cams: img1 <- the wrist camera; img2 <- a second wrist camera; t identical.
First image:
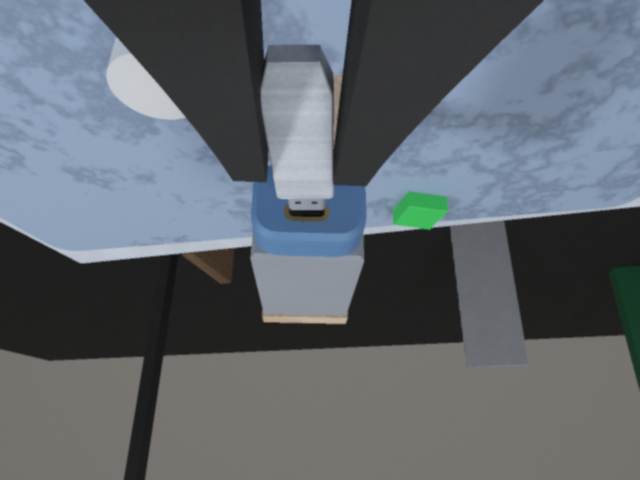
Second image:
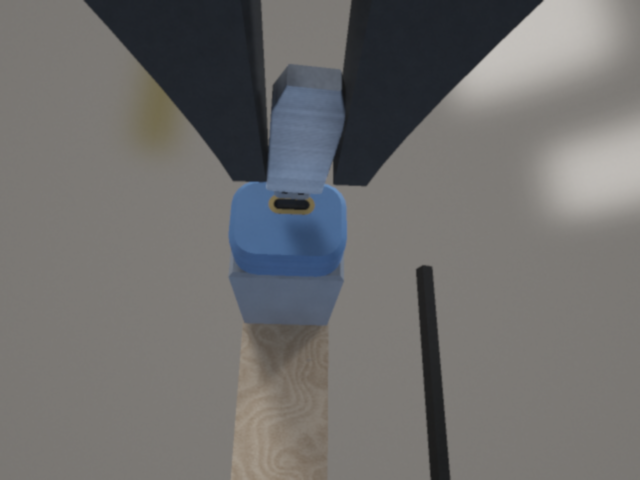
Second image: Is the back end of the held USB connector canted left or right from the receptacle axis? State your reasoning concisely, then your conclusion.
Tip at (291, 194)
30 mm back along its center line: (305, 122)
If it were straight, that would be at (294, 110)
The difference has a component of 11.5 px right
At about 5.87 px/mm, that's 11.5 / 5.87 = 2.0 mm
Its back end leans asin(2.0 / 30) = 4° that way, so its tip points left
=> Right

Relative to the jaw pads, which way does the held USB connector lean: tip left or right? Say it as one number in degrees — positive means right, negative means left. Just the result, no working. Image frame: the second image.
-5

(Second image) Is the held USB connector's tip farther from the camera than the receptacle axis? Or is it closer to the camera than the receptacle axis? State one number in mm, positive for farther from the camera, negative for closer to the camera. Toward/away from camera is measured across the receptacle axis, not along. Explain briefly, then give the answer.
The second image: tip at (291, 194), receptacle at (291, 204)
The first image: tip at (307, 206), receptacle at (306, 211)
Let g be the gap along the axis, d the offset away from the second image's camera, and s the offset to the right in the second image
s ≈ 0.0 mm
In the second image it looks 2.3 mm out along the axis: 0.46 g + 0.89 d = 2.3
In the first image it looks 1.3 mm out along the axis: 0.47 g - 0.88 d - 0.01 s = 1.3
Solving: g = 3.9 mm, d = 0.6 mm
=> 0.6

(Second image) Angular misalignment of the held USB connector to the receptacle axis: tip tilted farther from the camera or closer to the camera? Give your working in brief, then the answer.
If it were straight, the held USB connector would be seen about 28° from end-on
It's seen about 24° from end-on
Its back end leans 28 - 24 = 4° closer to the camera, so its tip points farther from the camera
=> Farther

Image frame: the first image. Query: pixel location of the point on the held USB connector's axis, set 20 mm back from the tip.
(302, 148)

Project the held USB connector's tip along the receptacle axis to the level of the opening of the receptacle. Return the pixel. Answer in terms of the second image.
(291, 202)

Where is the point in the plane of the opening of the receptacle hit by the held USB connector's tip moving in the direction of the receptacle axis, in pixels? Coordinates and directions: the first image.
(306, 214)
